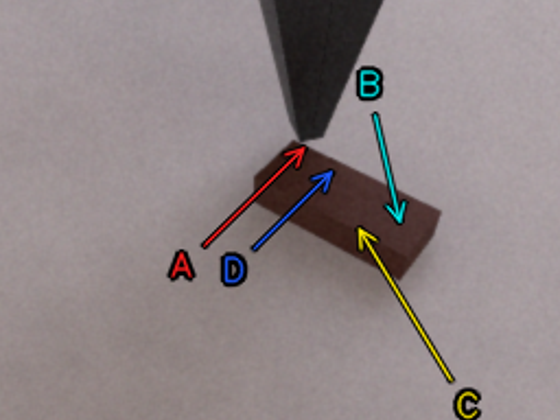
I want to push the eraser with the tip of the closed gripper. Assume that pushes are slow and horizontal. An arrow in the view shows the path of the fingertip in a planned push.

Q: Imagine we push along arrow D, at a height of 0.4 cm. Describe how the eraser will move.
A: It slides, and turns clockwise by about 50° (seen from above).
